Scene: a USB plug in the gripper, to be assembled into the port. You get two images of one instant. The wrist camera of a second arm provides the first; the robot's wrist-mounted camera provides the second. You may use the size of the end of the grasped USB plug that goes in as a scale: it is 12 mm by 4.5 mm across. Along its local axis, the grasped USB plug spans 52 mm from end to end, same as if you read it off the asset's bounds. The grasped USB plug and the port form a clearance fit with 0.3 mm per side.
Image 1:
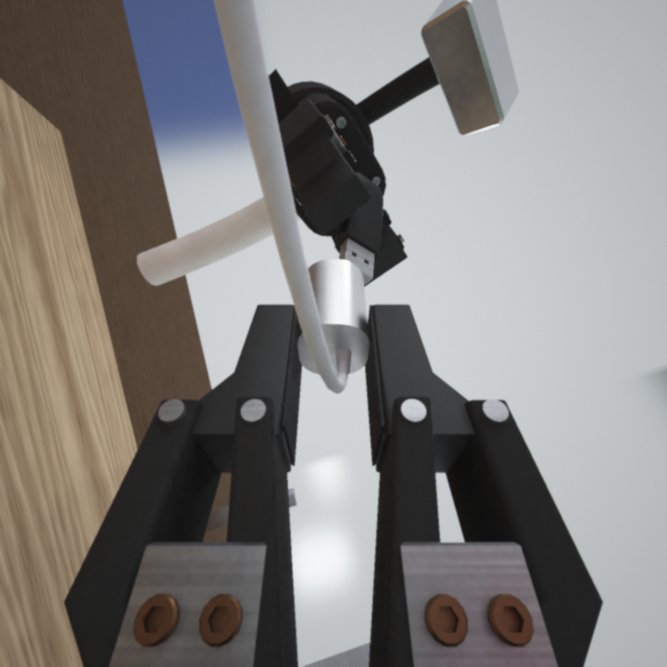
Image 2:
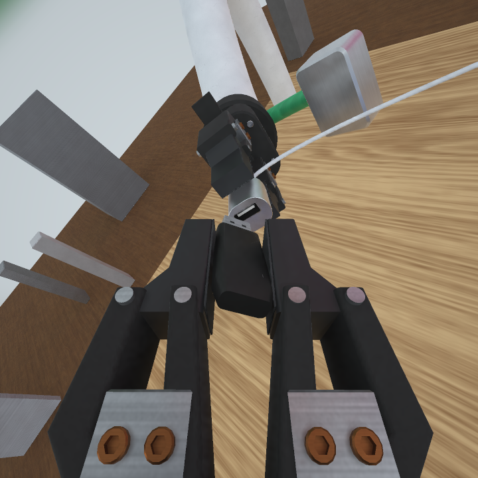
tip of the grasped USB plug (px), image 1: [355, 273]
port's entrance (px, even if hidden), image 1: [341, 288]
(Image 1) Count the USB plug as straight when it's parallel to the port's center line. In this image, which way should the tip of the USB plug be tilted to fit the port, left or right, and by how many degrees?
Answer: Right, 7 degrees
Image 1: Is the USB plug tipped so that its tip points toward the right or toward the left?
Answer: Its tip points toward the left.
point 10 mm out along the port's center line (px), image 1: [341, 268]
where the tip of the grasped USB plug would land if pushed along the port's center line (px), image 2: [235, 210]
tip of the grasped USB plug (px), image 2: [235, 223]
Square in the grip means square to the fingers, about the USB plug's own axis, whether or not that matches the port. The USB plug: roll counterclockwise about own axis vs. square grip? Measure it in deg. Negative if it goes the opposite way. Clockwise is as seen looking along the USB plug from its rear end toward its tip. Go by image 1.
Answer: -21
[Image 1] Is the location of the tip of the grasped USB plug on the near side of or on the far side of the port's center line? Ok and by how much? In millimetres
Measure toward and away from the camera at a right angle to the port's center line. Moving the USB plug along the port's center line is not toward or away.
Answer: 4 mm to the far side
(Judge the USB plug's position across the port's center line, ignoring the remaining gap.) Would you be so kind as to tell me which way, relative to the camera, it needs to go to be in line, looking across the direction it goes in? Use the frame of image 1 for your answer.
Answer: Toward the camera
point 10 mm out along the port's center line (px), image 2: [248, 224]
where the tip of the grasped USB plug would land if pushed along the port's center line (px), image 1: [356, 297]
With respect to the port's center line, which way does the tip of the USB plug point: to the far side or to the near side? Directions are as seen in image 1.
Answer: far side
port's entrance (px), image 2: [247, 213]
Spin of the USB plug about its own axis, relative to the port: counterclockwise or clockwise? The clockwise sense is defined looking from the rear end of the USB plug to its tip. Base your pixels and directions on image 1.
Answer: clockwise
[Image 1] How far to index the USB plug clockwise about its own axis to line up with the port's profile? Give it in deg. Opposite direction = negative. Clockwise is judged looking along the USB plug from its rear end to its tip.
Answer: -57
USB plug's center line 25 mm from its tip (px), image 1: [360, 226]
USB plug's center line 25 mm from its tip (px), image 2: [238, 251]
